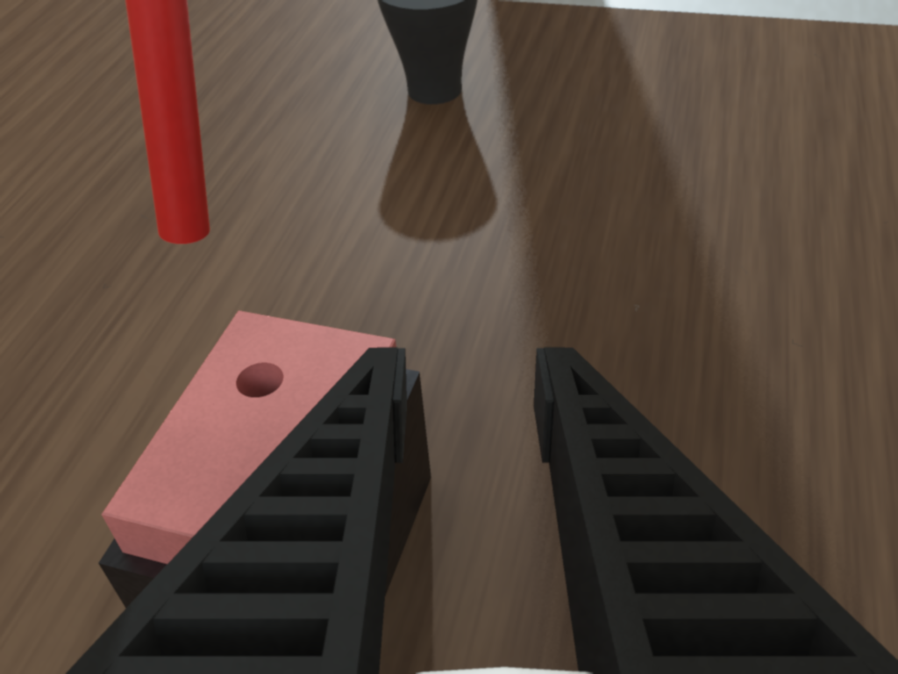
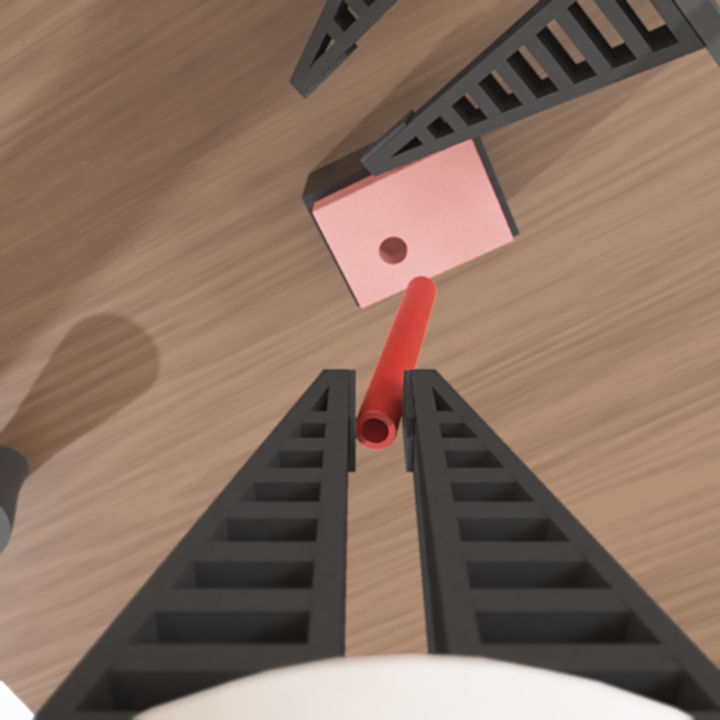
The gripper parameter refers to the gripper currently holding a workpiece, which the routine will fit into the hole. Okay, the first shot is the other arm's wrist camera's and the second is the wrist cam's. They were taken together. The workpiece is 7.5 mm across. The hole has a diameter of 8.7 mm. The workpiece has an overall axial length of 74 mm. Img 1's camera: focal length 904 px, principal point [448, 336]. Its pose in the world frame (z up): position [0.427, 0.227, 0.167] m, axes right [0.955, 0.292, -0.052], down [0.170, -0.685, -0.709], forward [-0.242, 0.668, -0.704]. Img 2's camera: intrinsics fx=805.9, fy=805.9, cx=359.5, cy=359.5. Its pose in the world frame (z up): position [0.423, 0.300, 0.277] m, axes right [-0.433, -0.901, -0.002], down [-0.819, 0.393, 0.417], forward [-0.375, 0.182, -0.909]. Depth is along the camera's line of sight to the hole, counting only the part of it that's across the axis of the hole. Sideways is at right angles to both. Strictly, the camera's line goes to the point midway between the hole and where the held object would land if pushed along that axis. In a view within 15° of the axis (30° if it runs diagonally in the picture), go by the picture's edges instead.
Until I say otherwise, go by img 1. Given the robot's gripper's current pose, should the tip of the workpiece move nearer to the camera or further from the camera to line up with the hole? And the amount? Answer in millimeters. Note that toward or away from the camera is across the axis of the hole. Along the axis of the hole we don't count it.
further, 3.9 mm

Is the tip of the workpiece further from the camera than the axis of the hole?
no

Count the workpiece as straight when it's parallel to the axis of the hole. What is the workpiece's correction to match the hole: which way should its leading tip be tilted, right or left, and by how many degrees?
Right, 9 degrees

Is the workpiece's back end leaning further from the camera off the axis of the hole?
yes

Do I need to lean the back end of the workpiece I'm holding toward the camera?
Yes.
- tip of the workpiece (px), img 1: [184, 230]
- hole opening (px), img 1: [259, 379]
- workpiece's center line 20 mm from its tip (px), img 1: [168, 103]
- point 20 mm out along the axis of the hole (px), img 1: [235, 298]
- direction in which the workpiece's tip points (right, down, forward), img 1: [-0.08, 0.79, 0.61]
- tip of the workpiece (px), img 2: [421, 290]
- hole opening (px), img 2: [393, 250]
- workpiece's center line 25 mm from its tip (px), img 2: [409, 325]
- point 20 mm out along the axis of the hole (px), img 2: [395, 272]
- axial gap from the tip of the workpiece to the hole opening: 38.7 mm
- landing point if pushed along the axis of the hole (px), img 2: [412, 245]
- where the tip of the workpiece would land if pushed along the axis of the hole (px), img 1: [240, 401]

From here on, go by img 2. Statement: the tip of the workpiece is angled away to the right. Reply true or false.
true

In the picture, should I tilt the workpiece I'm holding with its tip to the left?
Yes
